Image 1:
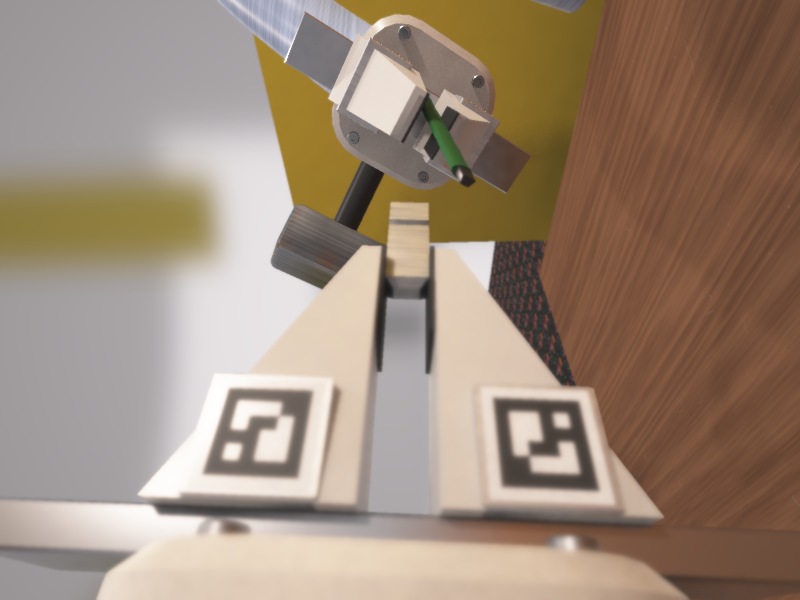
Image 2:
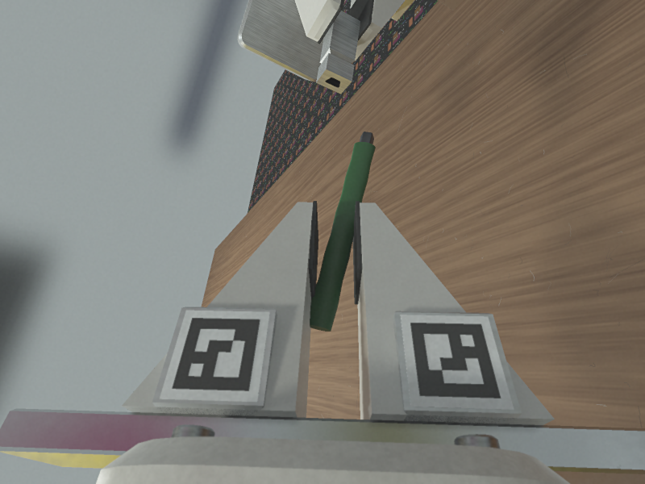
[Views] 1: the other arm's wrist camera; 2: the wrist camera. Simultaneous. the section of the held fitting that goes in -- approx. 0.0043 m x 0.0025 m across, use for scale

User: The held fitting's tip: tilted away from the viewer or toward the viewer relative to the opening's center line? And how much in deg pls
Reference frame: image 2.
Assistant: Away, 12 degrees

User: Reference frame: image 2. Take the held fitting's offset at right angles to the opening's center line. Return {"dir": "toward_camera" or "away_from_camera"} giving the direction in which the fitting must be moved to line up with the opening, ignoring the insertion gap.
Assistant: {"dir": "toward_camera"}

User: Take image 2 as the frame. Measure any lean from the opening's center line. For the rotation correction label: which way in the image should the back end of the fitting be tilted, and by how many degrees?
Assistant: Right, 6°

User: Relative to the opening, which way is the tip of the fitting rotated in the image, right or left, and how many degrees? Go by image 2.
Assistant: Right, 6 degrees

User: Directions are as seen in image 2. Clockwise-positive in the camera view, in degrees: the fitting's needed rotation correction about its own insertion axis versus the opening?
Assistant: 31°

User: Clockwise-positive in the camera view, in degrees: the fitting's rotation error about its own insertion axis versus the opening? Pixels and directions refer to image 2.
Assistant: -31°

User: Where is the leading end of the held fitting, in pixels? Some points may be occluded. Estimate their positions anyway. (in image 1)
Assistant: [466, 181]

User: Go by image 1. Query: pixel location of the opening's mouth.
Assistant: [409, 214]

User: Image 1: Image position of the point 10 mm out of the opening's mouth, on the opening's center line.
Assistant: [410, 187]

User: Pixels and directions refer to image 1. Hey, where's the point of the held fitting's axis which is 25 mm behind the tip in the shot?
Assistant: [444, 139]

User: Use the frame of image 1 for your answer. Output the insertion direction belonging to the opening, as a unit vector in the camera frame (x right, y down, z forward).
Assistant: [-0.04, 0.78, -0.62]

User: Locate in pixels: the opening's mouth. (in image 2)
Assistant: [333, 82]

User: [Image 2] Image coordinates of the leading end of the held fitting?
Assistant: [367, 134]

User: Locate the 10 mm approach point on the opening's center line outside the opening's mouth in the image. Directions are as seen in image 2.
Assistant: [329, 111]

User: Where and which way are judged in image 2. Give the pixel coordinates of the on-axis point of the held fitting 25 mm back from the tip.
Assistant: [350, 200]

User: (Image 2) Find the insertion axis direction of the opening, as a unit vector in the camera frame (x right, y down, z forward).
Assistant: [0.14, -0.95, 0.26]

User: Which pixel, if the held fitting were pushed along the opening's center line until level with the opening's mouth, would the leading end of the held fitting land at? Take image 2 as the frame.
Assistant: [371, 101]

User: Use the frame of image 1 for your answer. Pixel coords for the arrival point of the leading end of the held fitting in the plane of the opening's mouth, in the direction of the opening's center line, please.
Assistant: [469, 213]
